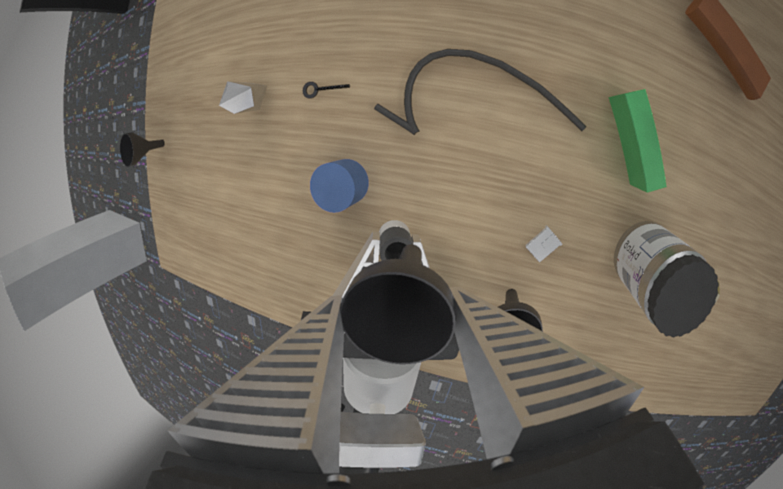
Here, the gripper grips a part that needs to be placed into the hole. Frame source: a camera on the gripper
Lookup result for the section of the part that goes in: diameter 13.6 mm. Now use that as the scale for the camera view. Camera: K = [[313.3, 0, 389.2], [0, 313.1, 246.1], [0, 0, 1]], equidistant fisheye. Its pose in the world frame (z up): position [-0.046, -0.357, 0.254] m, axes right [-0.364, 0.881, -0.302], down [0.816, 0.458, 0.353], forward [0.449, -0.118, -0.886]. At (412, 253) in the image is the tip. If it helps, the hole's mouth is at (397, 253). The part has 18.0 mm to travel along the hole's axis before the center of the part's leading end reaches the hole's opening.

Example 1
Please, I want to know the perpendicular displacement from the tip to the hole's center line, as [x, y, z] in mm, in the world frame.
[10.1, -2.6, 2.0]

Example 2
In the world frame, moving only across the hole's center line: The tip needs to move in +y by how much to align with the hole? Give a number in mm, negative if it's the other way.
-2.6

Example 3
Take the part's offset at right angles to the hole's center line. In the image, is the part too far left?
No

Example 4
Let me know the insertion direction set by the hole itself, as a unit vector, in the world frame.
[0.10, -0.33, -0.94]

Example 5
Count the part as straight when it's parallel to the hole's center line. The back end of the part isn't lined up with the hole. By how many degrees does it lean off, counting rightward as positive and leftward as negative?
-12°

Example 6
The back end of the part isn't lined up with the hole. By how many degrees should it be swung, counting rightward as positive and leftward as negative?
+12°

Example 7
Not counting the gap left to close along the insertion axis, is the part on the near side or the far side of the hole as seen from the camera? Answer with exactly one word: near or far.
near

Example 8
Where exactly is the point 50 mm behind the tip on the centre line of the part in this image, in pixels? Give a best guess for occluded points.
(400, 306)

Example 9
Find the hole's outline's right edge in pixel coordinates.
(409, 250)

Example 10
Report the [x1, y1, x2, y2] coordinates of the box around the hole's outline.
[384, 241, 410, 265]

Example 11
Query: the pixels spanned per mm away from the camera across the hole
1.5

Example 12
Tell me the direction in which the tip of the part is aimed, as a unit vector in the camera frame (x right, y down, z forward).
[0.16, -0.41, 0.90]

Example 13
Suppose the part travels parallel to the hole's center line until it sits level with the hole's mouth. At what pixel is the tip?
(408, 240)

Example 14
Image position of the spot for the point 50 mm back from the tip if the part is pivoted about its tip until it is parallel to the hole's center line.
(425, 305)

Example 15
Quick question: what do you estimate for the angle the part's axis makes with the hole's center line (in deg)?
12°
